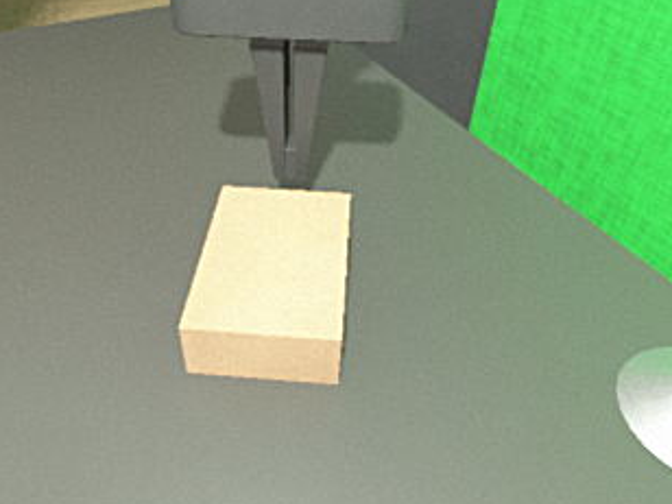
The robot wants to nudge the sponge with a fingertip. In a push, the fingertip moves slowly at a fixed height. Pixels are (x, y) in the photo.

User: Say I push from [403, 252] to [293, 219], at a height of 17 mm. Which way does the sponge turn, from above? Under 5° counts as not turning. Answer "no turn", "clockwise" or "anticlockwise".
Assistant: anticlockwise
